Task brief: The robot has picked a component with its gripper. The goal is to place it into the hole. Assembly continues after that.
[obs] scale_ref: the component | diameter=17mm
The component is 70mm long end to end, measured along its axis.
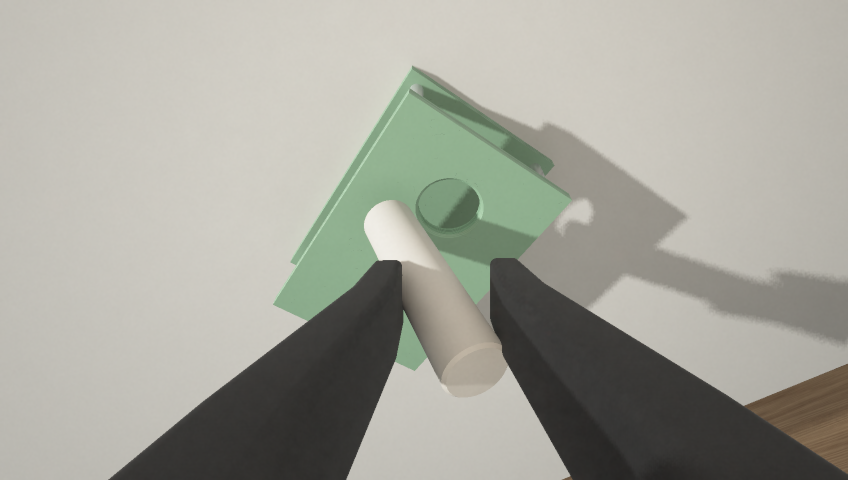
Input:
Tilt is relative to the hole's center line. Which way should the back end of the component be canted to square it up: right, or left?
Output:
It should be canted left.
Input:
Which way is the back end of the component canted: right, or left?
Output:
It's canted right.
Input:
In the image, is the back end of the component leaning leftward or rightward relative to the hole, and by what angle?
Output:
Rightward, 21°
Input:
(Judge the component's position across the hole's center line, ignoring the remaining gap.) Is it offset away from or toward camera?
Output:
Away
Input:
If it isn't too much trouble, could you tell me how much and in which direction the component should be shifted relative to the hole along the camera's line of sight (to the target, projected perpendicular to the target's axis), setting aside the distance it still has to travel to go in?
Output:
1.6 mm toward the camera
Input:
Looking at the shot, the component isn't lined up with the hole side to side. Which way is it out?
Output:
Left
